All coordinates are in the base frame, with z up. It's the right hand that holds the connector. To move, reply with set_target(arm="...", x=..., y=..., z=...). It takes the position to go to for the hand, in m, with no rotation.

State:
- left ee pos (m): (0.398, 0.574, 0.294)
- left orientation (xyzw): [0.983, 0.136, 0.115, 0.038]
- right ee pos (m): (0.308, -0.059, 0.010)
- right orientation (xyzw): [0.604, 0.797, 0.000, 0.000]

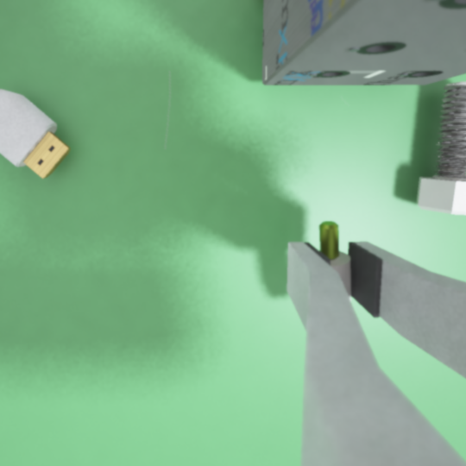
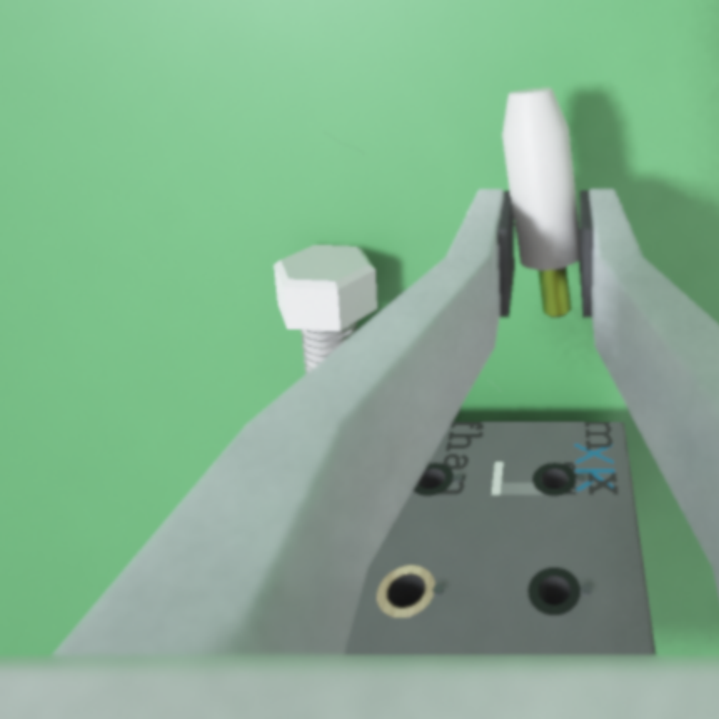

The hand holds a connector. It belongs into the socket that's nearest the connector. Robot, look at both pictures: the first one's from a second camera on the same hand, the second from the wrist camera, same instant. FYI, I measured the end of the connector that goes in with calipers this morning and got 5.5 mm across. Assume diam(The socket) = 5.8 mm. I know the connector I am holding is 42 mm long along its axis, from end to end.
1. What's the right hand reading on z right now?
0.010 m
